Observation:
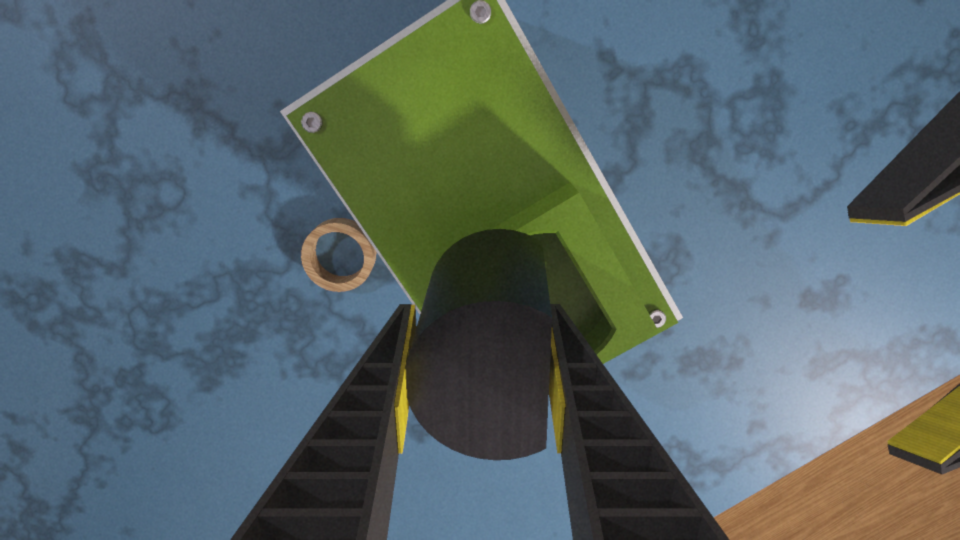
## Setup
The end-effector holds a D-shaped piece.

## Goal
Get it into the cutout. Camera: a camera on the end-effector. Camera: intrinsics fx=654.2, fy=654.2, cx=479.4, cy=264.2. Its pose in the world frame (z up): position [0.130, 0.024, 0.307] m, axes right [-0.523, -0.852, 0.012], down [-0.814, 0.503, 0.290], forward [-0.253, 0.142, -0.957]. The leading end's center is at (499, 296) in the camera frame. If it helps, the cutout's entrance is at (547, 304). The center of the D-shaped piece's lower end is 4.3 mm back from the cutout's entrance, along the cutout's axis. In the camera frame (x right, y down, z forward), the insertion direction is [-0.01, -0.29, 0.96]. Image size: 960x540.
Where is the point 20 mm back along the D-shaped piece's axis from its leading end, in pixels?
(498, 329)

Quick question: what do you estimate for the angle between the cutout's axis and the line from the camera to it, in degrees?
21.3 degrees

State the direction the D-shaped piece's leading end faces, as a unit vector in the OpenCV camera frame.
[0.04, -0.37, 0.93]

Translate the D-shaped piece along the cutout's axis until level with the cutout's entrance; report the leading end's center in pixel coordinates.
(498, 291)

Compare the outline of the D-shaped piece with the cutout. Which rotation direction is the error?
Clockwise

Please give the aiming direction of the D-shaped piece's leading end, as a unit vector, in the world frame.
[0.05, -0.09, -0.99]

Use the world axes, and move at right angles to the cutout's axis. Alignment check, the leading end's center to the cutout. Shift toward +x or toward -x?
-x

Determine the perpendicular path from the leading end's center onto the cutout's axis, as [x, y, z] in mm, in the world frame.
[-10.8, -9.8, 0.0]

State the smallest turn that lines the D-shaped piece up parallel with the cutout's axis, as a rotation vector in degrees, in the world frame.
[5, 3, 0]

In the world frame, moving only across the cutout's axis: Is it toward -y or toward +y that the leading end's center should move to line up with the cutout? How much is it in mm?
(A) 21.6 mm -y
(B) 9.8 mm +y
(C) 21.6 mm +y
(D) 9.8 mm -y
D

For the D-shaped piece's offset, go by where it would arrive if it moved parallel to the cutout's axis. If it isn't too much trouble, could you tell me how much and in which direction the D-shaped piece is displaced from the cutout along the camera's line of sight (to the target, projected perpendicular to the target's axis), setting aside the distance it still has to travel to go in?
7.1 mm toward the camera

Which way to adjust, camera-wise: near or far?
Far.

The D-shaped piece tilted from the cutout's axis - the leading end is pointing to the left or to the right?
right

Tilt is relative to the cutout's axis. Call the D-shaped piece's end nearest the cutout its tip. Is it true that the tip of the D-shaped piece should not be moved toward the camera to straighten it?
Yes

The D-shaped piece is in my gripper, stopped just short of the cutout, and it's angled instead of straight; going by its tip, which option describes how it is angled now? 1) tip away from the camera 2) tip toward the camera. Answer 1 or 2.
2

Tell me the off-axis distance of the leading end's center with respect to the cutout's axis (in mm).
14.5 mm
